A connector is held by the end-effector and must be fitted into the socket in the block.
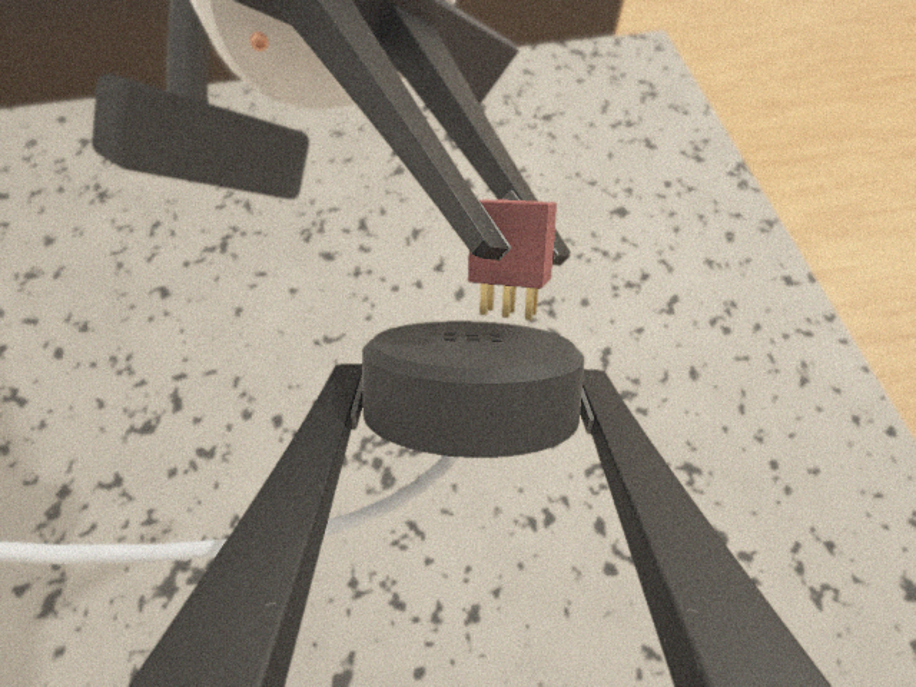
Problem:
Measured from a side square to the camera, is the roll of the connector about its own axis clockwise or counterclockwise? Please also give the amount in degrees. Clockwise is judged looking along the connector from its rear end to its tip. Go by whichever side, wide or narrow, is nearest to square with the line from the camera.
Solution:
Clockwise, 13°

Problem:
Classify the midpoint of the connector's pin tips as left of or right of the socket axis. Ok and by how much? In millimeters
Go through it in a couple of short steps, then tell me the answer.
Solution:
Tip at (508, 314), socket at (473, 337)
Gap along the axis ≈ 4.3 mm
Pushed straight in, it lands at (507, 333)
Its miss has a component of 34.0 px right
Scale that way ≈ 4.51 px/mm
Offset = 34.0 / 4.51 = 7.5 mm
Final answer: Right, 7.5 mm

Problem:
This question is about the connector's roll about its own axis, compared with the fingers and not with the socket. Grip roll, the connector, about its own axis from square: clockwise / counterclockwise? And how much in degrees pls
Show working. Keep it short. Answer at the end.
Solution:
Across its tip, its midline runs from (483, 312) to (534, 317)
Square in the fingers, that would run from (488, 310) to (529, 319)
So it's rolled about 23° counterclockwise
Final answer: Counterclockwise, 23°

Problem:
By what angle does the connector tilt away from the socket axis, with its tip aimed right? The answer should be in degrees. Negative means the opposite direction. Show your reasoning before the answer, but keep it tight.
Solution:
Tip at (508, 314)
20 mm back along its center line: (513, 223)
If it were straight, that would be at (512, 223)
The difference has a component of 0.4 px right
At about 4.67 px/mm, that's 0.4 / 4.67 = 0.1 mm
Its rear end leans asin(0.1 / 20) = 0° that way
Final answer: 0

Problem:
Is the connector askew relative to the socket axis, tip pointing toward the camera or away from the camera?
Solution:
Away

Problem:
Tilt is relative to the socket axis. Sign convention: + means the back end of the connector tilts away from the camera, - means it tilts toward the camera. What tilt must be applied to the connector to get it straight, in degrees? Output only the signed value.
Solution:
+3

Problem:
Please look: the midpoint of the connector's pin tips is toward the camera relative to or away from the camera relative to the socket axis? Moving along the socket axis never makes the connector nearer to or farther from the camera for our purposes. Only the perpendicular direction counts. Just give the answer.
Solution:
Away

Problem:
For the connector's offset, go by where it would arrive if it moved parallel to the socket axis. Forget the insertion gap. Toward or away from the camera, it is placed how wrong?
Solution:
Too far away from the camera

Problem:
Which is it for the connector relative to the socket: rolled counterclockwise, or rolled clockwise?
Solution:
Clockwise
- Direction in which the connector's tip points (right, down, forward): [-0.03, 0.96, 0.29]
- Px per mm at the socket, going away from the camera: 1.0
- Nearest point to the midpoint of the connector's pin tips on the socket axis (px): (473, 317)
